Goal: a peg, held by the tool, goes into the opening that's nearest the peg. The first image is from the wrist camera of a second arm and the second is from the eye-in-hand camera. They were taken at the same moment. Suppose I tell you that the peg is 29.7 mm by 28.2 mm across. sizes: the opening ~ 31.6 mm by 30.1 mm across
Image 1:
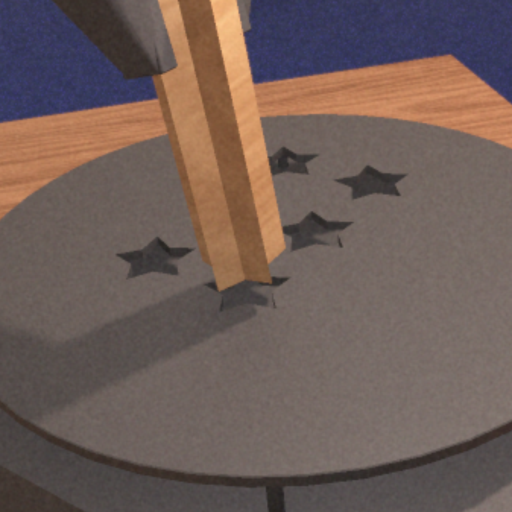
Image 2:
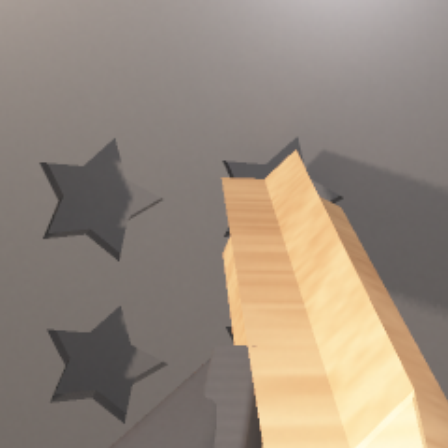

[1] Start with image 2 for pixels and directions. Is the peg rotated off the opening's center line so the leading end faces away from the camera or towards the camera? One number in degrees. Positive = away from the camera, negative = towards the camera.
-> 2

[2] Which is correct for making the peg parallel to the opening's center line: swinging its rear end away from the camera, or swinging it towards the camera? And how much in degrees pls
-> away, 2°

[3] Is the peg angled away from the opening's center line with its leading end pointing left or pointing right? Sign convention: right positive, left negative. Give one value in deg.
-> -10

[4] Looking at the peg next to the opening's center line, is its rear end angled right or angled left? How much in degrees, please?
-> right, 10°
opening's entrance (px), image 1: [247, 288]
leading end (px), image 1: [244, 264]
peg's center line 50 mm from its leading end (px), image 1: [216, 146]
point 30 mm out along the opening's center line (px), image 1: [239, 214]
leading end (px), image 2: [275, 211]
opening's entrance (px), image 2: [277, 198]
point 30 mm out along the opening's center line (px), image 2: [267, 242]
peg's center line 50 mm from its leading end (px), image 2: [304, 298]
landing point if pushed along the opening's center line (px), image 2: [278, 197]
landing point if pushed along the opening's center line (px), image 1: [247, 289]
